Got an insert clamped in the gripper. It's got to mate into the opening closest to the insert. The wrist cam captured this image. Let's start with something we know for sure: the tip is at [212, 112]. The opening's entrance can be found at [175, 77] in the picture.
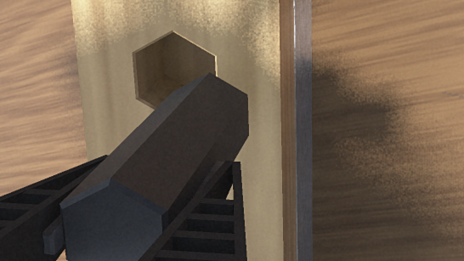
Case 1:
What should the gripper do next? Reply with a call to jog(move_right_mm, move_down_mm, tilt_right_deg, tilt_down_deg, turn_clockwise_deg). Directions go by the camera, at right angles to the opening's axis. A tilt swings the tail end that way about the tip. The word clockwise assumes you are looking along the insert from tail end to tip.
jog(-13.5, -5.5, 0, 0, 0)
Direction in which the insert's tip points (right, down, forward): [0.08, -0.25, 0.96]
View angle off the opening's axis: 28°
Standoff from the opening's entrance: 10.4 mm
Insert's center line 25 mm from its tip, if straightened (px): [179, 154]
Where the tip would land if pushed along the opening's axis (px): [223, 97]
